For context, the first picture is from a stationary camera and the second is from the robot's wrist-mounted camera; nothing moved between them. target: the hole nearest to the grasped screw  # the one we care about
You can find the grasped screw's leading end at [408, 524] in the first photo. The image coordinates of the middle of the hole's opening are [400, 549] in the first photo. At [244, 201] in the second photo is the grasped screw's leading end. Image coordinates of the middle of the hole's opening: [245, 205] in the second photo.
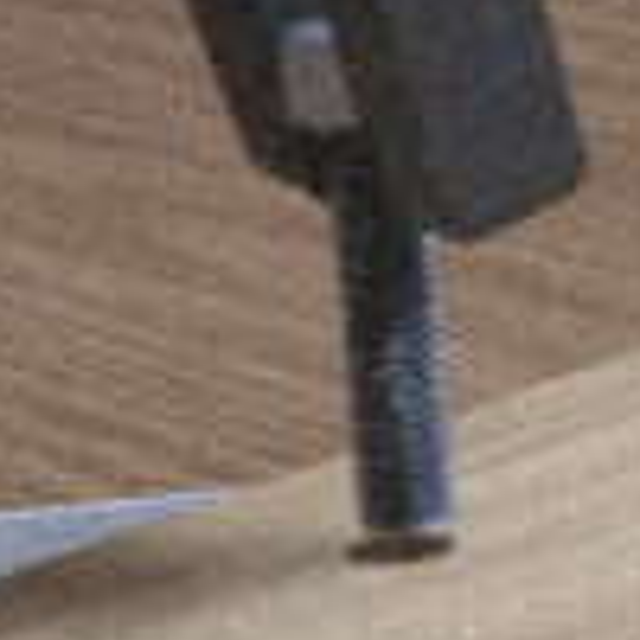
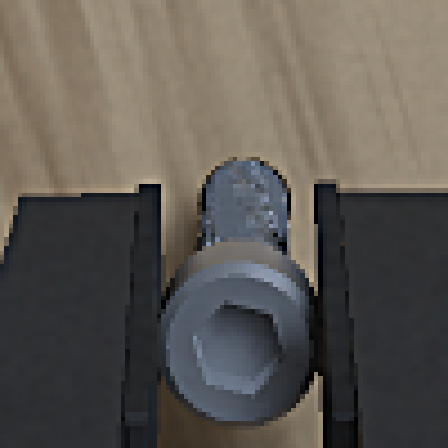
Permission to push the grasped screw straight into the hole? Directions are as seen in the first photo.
Yes. It's lined up and straight, so guide it straight in.
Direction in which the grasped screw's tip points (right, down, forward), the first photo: [0.09, 0.97, 0.23]
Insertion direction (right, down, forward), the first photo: [0.11, 0.96, 0.25]
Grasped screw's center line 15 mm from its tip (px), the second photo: [241, 287]
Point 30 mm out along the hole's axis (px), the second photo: [249, 413]
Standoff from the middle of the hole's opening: 1 mm
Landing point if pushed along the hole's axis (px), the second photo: [244, 195]
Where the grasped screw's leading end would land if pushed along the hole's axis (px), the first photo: [410, 547]
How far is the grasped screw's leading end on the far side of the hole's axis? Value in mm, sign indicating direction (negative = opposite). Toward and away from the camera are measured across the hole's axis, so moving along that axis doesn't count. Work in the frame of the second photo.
-1
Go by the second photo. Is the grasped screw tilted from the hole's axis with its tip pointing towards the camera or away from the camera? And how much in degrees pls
1° away
